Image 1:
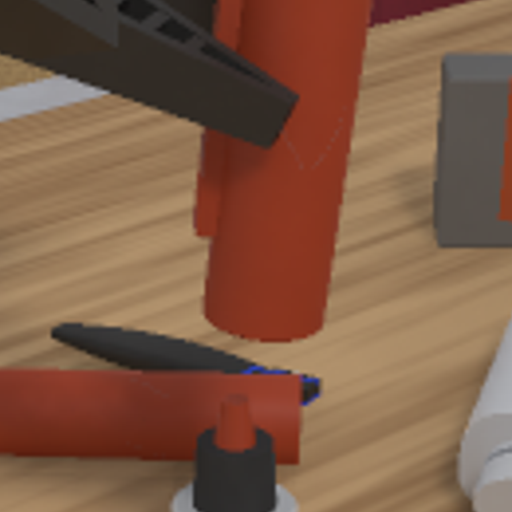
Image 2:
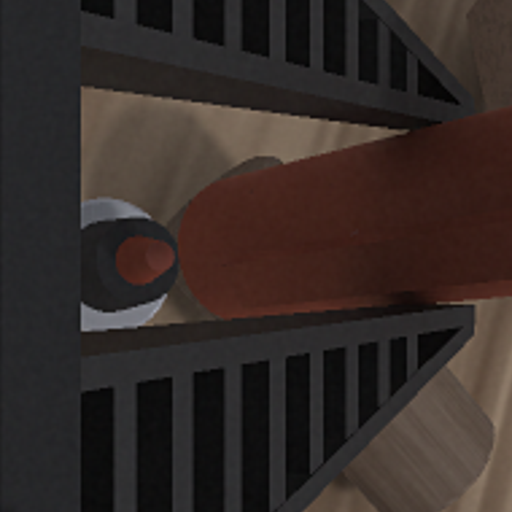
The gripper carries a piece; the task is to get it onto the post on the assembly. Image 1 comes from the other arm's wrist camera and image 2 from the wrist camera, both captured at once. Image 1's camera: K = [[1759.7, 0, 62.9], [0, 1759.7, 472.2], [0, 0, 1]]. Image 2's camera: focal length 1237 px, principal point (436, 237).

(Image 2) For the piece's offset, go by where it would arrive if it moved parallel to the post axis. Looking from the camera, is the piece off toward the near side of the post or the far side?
Far side
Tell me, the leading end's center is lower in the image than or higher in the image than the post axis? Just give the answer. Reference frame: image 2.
lower
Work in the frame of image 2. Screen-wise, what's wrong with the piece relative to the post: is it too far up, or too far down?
It's too far down on the screen.
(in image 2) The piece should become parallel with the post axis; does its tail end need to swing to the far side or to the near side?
near side
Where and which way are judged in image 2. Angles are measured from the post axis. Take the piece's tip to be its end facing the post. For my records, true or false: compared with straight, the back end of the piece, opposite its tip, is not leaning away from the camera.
False
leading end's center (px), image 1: (262, 317)
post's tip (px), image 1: (235, 399)
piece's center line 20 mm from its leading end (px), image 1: (281, 171)
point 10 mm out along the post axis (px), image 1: (236, 330)
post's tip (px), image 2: (160, 256)
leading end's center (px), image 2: (240, 249)
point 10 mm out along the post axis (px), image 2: (197, 248)
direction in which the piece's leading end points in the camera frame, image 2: [-0.67, 0.10, 0.74]
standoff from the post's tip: 13 mm
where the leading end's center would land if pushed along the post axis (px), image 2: (190, 258)
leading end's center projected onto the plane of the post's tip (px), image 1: (261, 405)
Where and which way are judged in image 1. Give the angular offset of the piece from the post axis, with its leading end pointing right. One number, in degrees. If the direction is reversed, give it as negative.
-6
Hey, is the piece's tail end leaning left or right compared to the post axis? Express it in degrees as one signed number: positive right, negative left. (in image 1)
6
